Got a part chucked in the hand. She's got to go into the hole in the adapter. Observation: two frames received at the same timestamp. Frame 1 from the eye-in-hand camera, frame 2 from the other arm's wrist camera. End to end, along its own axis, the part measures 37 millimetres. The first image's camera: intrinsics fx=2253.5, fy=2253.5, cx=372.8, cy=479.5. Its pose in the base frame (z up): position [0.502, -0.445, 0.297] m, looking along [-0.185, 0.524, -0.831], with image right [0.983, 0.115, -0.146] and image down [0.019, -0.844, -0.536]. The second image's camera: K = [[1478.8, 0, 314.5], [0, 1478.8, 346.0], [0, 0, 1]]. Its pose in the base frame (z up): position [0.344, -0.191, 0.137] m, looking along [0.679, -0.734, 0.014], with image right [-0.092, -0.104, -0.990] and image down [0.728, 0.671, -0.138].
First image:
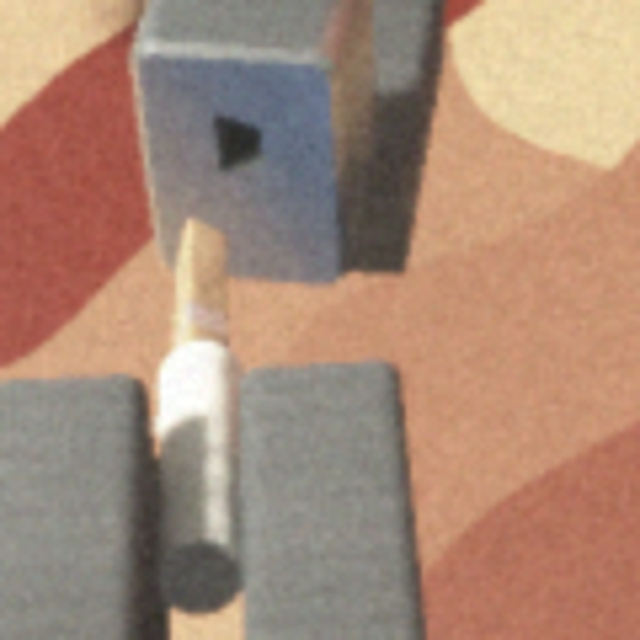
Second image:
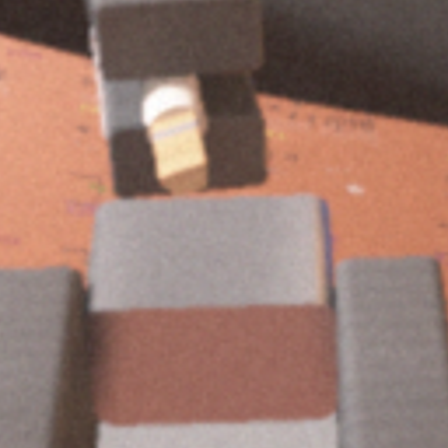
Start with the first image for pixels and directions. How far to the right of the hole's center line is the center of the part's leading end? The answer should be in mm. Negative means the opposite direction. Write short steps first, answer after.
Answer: Tip at (202, 250), hole at (239, 146)
Gap along the axis ≈ 13.1 mm
Pushed straight in, it lands at (230, 141)
Its miss has a component of 9.5 px to the left
Scale that way ≈ 11.94 px/mm
Offset = 9.5 / 11.94 = 0.8 mm
=> -0.8

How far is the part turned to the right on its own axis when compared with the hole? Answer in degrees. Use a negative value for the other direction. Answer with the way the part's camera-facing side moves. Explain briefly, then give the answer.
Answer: Across its tip, its midline runs from (180, 247) to (223, 254)
Matched to the hole, that would run from (180, 251) to (223, 249)
So it's rolled about 15° to the right
=> 15

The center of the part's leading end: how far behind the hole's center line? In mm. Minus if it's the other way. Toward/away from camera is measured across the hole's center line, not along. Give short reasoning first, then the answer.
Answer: The first image: tip at (202, 250), hole at (239, 146)
The second image: tip at (187, 181), hole at (188, 253)
Let g be the gap along the axis, d the offset away from the first image's camera, and s the offset to the right in the first image
s ≈ -0.8 mm
In the first image it looks 8.8 mm out along the axis: 0.68 g + 0.73 d = 8.8
In the second image it looks -0.5 mm across the axis (right is positive): 0.93 d + 0.36 s = -0.5
Solving: g = 13.2 mm, d = -0.2 mm
=> -0.2

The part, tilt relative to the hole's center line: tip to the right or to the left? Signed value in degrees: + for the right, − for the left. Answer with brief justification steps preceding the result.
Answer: Tip at (202, 250)
30 mm back along its center line: (201, 507)
If it were straight, that would be at (126, 541)
The difference has a component of 64.2 px to the right
At about 14.08 px/mm, that's 64.2 / 14.08 = 4.6 mm
Its tail end leans asin(4.6 / 30) = 9° that way, so its tip points to the left
=> -9

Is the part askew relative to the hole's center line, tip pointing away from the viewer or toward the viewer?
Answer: away
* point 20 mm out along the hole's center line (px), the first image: (195, 316)
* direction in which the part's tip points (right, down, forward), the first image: [-0.06, -0.68, 0.73]
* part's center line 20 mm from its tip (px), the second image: (175, 117)
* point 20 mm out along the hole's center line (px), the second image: (192, 152)
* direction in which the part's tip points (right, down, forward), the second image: [0.15, 0.52, -0.84]
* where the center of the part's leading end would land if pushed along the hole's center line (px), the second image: (183, 249)
